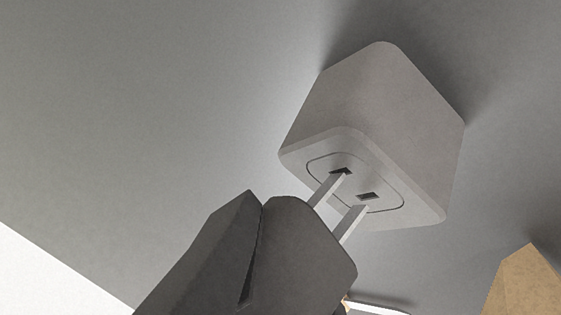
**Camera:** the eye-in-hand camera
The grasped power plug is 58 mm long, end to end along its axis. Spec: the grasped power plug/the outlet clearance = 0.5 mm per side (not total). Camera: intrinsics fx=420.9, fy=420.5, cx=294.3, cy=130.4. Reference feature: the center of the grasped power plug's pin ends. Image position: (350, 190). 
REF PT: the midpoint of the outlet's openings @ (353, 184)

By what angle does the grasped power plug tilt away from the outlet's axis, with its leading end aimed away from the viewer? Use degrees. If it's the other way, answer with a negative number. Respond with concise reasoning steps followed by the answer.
If it were straight, the grasped power plug would be seen about 60° from end-on
It's seen about 59° from end-on
Its back end leans 60 - 59 = 1° toward the viewer, so its leading end points away from the viewer
So: 1
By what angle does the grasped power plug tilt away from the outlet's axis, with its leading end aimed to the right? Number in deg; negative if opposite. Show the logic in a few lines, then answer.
Leading end at (350, 190)
30 mm back along its center line: (290, 264)
If it were straight, that would be at (316, 282)
The difference has a component of 30.4 px to the left
At about 3.78 px/mm, that's 30.4 / 3.78 = 8.0 mm
Its back end leans asin(8.0 / 30) = 15° that way, so its leading end points to the right
So: 15
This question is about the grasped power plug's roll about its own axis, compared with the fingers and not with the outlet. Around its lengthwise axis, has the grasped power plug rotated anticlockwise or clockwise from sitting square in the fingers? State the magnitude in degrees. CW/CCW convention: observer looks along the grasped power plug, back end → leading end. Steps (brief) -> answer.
Across its leading end, its midline runs from (337, 172) to (363, 207)
Square in the fingers, that would run from (337, 172) to (363, 207)
So it's rolled about 0°
So: 0°
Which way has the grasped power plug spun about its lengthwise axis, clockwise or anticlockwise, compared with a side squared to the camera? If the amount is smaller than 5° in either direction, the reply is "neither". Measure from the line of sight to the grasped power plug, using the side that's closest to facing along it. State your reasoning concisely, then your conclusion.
Across its leading end, its midline runs from (337, 172) to (363, 207)
Square to the camera, that would run from (332, 175) to (369, 205)
So it's rolled about 28° clockwise
So: Clockwise
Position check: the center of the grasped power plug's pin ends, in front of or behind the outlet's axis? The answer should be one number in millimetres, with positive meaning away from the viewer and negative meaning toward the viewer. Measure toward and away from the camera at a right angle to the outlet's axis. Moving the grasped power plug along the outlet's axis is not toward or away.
0.2
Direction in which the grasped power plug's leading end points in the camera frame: [0.61, -0.60, 0.52]
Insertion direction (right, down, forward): [0.38, -0.74, 0.56]
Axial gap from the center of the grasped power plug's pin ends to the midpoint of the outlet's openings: 2.0 mm
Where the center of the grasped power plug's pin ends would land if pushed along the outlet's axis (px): (352, 184)
